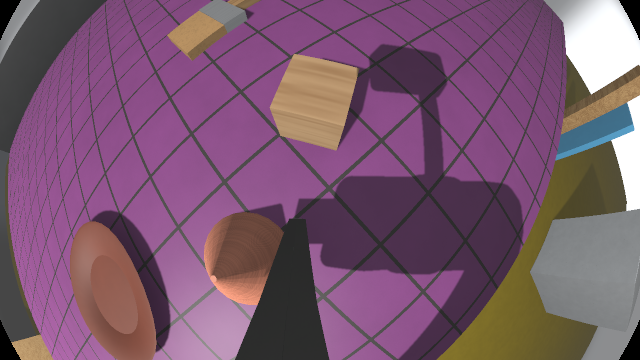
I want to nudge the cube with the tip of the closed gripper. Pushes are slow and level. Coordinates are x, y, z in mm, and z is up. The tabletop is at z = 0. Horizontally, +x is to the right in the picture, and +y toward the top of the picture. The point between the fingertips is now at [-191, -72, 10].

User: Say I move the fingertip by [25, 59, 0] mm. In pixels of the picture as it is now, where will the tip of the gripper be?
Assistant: [336, 133]

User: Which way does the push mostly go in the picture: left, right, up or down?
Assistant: up

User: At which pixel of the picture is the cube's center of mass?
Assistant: [316, 103]

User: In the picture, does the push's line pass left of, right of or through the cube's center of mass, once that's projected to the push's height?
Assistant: Right of it

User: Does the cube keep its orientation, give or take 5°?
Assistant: No.

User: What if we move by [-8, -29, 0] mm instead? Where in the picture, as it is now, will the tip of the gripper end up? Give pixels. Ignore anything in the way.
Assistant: [285, 270]

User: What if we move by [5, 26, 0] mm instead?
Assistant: [306, 182]

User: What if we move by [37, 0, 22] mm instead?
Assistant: [367, 225]

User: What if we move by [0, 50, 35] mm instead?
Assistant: [294, 122]

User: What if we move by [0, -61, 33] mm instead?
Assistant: [294, 343]

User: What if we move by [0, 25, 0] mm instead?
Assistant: [298, 184]
